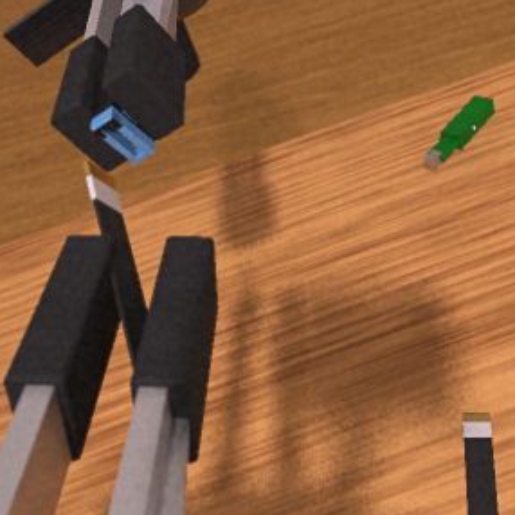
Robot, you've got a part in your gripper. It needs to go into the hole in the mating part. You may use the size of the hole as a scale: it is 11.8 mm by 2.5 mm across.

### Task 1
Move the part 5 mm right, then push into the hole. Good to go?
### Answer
Not yet. Swing the part's rear end 13° left and 9° toward the camera, pivoting on its tip. Turn it 7° counterclockwise, as seen from its rear end. Then make that move, and guide it straight in.
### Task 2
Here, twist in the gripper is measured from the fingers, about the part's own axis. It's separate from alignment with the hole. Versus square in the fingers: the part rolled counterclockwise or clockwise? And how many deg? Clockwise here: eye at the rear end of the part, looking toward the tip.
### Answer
Counterclockwise, 22°
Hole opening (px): [123, 142]
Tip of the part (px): [98, 170]
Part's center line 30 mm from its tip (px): [128, 289]
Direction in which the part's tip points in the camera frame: [-0.36, -0.71, 0.60]
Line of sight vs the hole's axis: 42°
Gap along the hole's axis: 10 mm
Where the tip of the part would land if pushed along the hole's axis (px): [100, 140]
